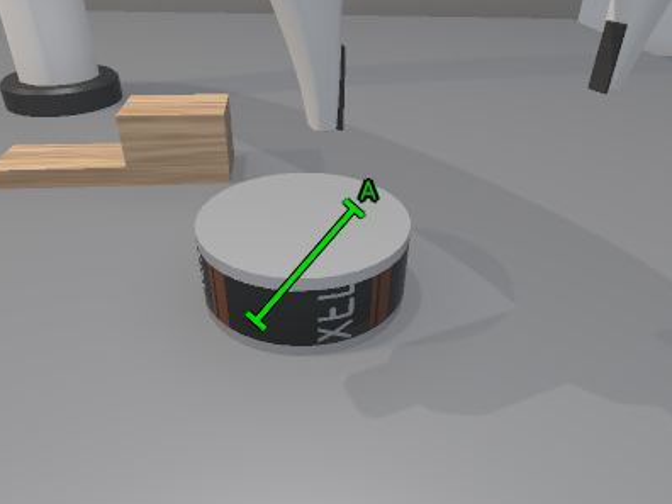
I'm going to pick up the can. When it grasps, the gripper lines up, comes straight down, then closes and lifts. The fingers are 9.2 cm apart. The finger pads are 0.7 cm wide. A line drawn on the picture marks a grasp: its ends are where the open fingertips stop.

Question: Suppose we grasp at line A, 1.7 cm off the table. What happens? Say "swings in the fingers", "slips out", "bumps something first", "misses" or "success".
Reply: success
